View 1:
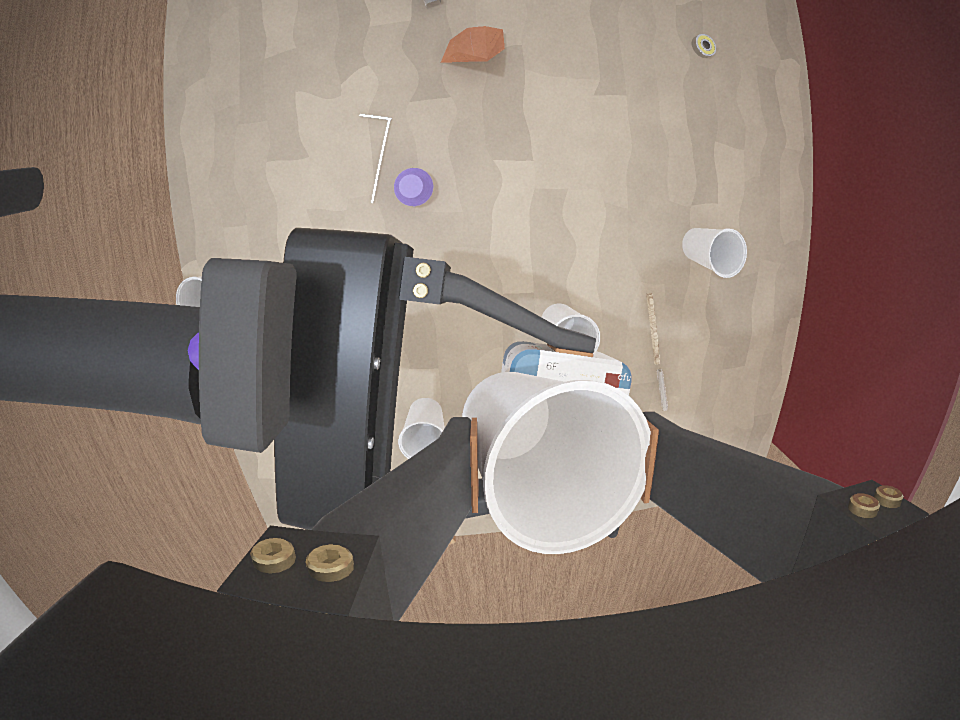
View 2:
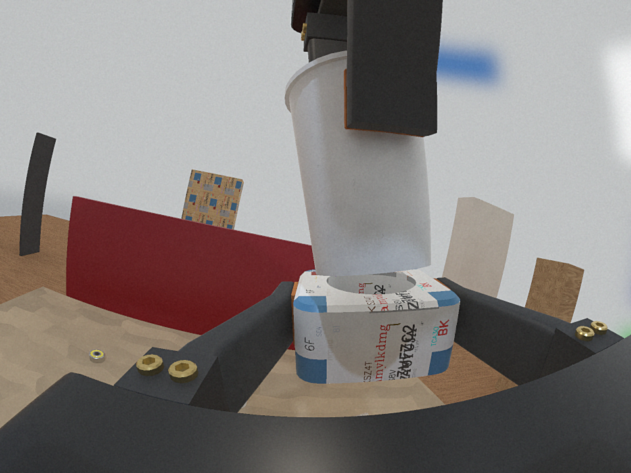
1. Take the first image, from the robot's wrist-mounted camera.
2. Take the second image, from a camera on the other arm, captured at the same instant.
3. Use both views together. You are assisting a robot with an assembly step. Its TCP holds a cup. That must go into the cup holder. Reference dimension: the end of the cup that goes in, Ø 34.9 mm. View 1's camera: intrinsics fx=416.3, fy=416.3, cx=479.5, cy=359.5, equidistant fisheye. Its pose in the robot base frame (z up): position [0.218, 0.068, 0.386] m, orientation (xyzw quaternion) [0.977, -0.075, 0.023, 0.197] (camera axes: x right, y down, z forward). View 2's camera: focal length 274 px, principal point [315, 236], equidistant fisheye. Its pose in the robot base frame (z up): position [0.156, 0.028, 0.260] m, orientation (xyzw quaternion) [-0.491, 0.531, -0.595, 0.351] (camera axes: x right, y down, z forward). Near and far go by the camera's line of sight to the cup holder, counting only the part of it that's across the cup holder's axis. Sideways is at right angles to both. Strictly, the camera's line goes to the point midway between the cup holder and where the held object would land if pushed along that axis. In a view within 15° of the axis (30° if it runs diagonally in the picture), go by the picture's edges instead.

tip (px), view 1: [507, 417]
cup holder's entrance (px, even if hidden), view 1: [572, 428]
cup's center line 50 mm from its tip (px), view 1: [561, 461]
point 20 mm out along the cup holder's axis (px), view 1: [585, 445]
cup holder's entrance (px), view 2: [371, 280]
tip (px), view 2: [373, 269]
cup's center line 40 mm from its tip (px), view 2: [360, 143]
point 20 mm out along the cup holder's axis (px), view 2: [372, 232]
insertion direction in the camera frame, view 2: [0.01, 0.99, 0.11]
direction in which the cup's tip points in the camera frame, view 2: [0.08, 0.99, -0.07]
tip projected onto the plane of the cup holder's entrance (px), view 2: [372, 306]
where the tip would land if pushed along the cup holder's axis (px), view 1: [504, 408]

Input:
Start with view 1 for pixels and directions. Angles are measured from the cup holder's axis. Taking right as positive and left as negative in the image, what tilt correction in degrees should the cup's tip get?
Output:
11°

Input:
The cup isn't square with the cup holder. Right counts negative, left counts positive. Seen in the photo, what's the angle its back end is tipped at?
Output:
-11°

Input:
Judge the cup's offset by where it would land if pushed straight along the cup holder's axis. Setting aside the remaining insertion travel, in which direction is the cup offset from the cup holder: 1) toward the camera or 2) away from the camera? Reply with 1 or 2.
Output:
1

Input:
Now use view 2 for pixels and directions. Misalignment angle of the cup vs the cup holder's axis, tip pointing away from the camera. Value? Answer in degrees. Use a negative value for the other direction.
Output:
-9
